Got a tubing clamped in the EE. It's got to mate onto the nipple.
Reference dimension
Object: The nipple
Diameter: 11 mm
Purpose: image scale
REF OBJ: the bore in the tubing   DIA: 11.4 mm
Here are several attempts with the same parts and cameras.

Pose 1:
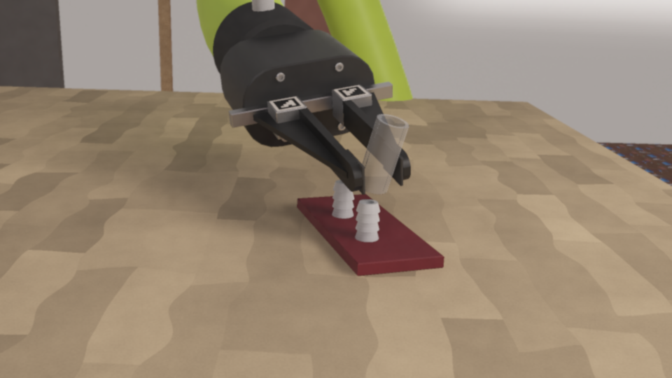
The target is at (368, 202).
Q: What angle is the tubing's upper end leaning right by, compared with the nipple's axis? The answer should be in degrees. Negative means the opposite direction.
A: 14
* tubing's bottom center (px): (371, 186)
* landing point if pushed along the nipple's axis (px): (370, 201)
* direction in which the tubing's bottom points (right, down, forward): [-0.26, 0.87, 0.43]

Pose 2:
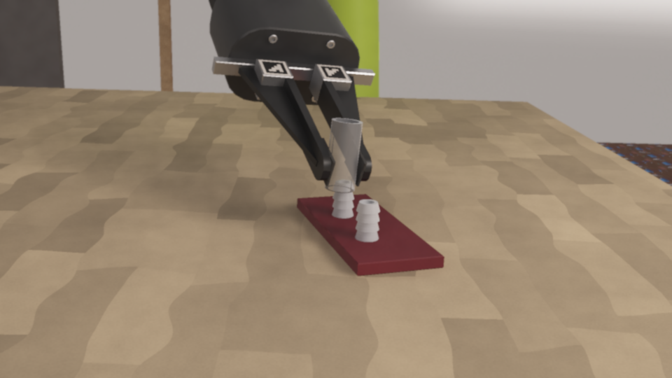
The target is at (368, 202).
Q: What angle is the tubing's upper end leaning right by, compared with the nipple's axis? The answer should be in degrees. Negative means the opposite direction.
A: 4
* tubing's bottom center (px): (339, 189)
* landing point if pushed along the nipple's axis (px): (339, 191)
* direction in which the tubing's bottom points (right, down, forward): [-0.11, 0.96, 0.24]

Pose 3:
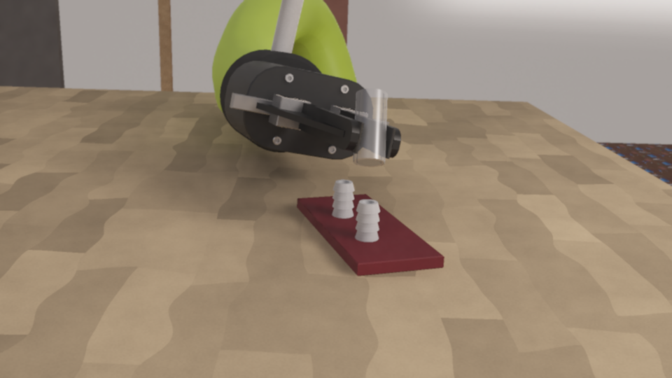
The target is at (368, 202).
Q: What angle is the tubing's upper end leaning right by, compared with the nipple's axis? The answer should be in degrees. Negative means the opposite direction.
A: 0
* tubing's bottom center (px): (369, 162)
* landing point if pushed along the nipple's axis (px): (367, 200)
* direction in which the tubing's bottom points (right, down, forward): [-0.05, 0.97, -0.23]

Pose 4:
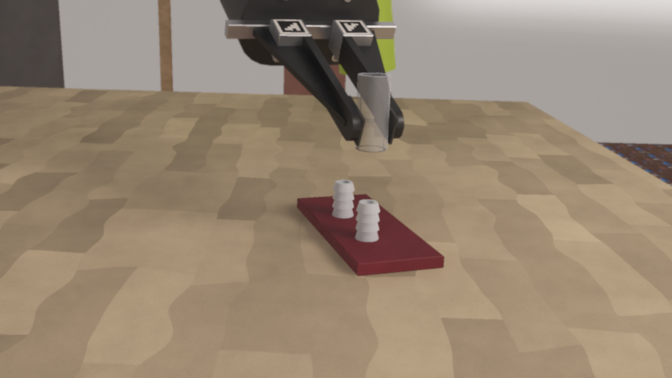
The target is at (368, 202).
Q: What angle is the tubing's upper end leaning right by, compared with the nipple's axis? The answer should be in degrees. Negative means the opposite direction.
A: 0
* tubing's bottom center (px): (371, 148)
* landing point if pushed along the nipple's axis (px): (368, 202)
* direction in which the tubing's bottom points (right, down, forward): [-0.03, 0.96, 0.28]

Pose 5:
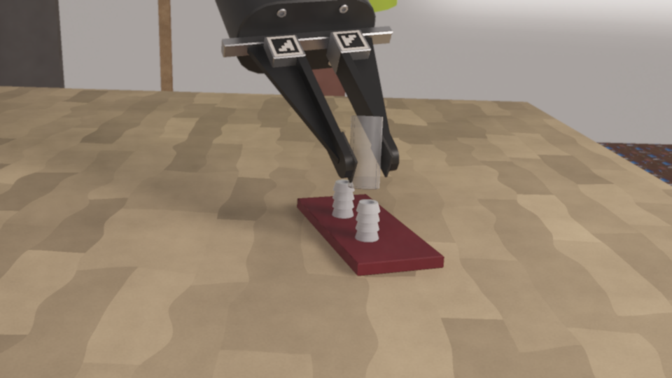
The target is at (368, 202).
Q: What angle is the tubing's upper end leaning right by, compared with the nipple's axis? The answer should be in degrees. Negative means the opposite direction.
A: 0
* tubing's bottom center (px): (363, 187)
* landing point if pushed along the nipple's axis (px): (363, 198)
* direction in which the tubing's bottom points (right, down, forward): [-0.04, 0.99, 0.09]

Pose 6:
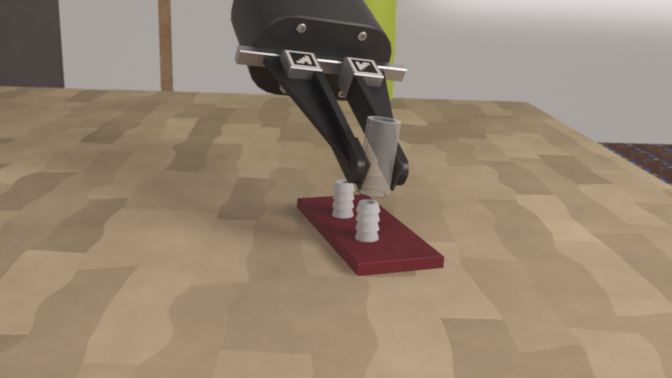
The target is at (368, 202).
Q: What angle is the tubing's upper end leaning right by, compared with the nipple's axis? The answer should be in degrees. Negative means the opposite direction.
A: 6
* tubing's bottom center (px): (372, 193)
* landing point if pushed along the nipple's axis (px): (371, 208)
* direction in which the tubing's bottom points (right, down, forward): [-0.14, 0.96, 0.25]
